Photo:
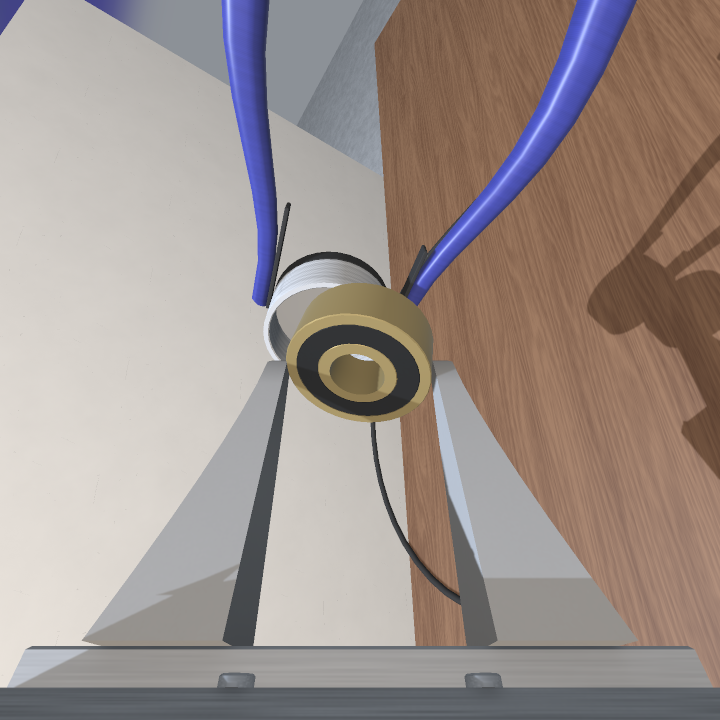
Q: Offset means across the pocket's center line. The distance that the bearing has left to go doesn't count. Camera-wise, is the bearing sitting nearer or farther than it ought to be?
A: nearer
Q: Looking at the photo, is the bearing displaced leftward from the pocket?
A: No
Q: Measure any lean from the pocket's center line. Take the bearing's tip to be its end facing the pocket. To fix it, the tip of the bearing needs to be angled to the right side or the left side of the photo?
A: It needs to be angled to the left side.
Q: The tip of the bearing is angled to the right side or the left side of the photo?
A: It is angled to the right side.
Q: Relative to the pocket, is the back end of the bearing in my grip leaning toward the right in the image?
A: No
